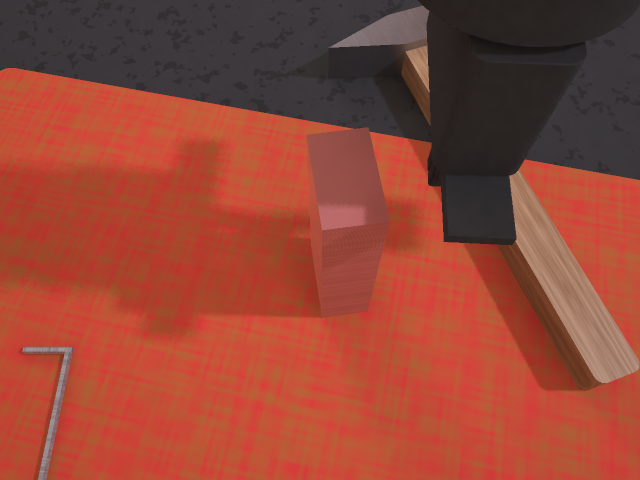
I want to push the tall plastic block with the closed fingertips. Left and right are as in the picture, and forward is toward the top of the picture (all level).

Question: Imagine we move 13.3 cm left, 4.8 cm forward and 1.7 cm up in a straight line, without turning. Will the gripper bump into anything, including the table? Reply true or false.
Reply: true
